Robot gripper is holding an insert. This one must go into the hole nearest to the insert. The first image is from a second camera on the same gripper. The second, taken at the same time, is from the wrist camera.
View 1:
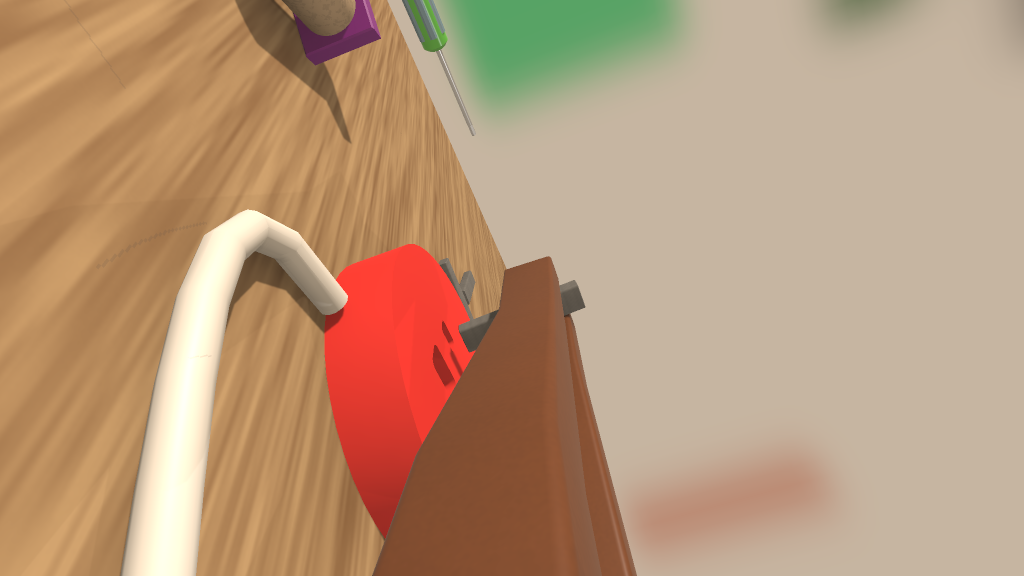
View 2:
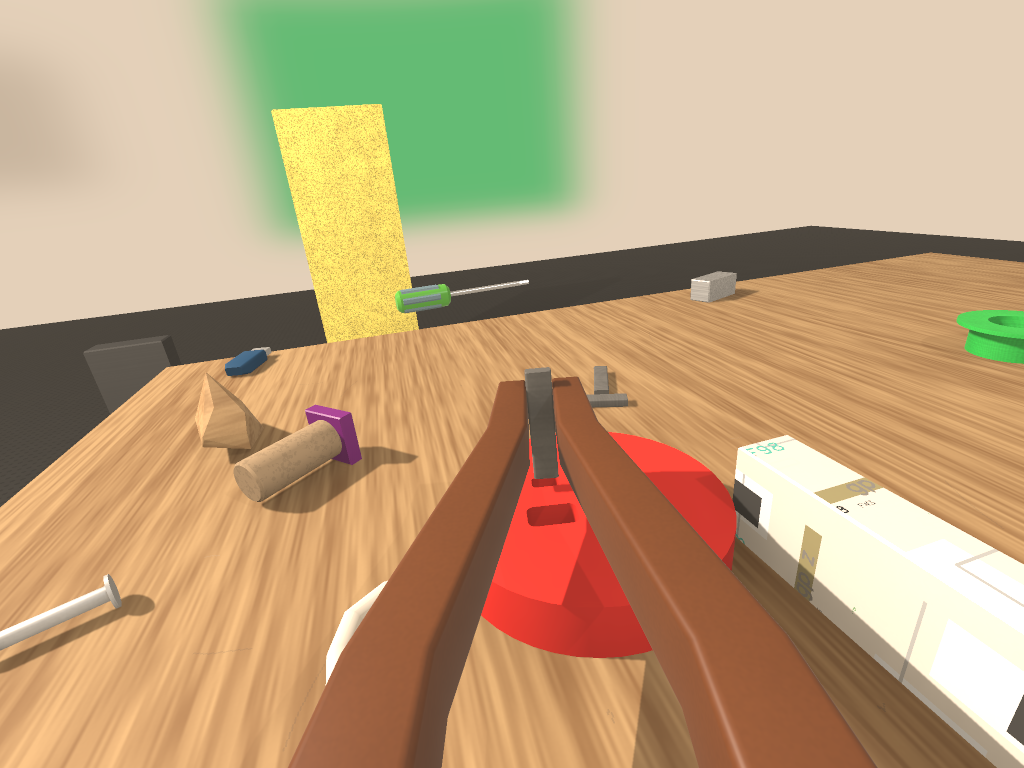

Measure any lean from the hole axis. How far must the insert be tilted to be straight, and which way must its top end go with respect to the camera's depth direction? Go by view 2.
5 degrees, top end toward the camera
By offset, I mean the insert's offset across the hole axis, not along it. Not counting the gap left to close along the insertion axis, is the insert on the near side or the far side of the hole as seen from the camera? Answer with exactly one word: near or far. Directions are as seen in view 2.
near
